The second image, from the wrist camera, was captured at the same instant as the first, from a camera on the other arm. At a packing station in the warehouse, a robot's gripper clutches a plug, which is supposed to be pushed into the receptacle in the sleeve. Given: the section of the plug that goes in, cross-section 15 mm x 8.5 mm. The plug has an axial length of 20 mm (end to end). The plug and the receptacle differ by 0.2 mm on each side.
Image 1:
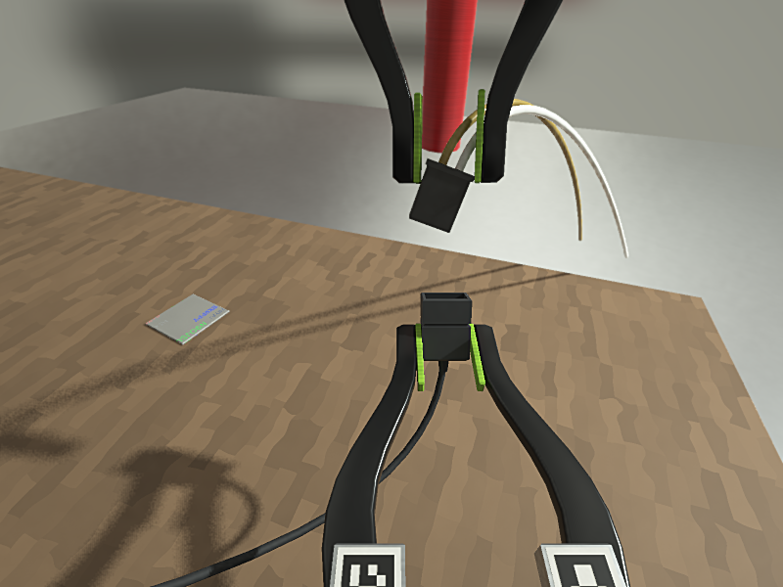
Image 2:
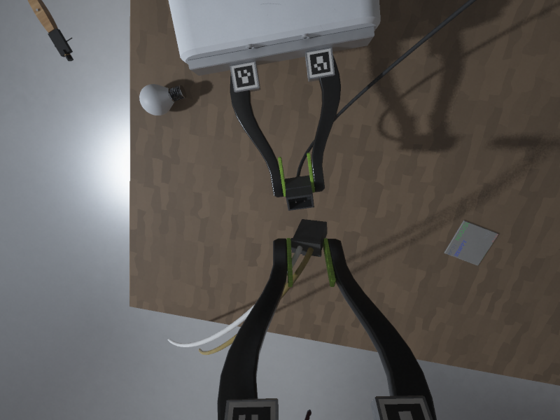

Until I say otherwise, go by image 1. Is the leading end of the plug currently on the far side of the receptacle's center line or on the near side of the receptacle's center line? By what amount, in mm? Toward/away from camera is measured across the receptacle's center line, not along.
near side, 4.2 mm

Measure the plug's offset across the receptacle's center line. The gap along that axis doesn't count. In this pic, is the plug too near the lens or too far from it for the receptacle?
Too near

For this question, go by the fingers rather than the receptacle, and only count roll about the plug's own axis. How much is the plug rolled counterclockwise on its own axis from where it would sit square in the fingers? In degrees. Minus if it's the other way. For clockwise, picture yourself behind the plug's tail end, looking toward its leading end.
8

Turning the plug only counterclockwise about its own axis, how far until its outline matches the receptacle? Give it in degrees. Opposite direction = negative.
2

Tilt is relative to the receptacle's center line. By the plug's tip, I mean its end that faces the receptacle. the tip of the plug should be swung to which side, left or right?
right

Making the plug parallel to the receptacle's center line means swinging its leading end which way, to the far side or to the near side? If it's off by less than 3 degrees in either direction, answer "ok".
near side
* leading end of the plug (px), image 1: x=428, y=223
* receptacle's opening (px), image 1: x=445, y=295
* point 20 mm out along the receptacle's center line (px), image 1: x=447, y=243
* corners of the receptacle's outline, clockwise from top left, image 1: x=424, y=293, x=463, y=293, x=467, y=298, x=425, y=298
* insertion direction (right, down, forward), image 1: [0.00, 0.97, 0.23]
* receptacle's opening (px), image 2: x=300, y=203
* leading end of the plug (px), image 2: x=314, y=225
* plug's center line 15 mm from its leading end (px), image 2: x=308, y=242
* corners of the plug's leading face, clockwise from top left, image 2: x=301, y=218, x=327, y=221, x=327, y=232, x=303, y=229
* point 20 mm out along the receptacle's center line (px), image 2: x=302, y=223
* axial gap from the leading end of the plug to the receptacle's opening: 27.2 mm
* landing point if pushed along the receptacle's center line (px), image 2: x=310, y=197
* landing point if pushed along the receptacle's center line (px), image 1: x=427, y=298
